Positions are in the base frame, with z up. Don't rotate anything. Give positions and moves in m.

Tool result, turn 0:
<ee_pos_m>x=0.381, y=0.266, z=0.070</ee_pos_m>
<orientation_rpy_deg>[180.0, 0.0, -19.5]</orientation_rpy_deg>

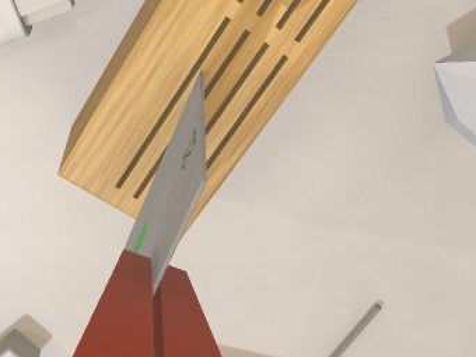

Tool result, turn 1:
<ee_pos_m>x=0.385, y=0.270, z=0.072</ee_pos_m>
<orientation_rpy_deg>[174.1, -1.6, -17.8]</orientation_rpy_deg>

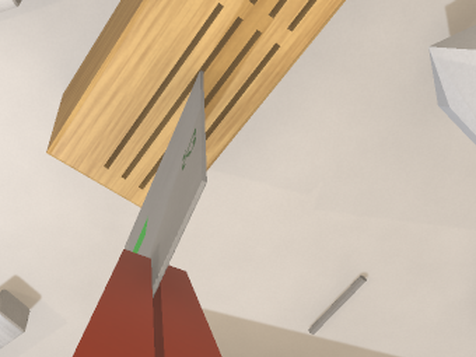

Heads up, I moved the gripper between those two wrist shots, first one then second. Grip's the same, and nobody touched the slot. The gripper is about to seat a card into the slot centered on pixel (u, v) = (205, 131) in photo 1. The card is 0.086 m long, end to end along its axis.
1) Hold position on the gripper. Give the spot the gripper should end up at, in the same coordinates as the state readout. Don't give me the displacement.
x=0.385, y=0.270, z=0.072

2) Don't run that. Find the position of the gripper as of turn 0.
x=0.381, y=0.266, z=0.070
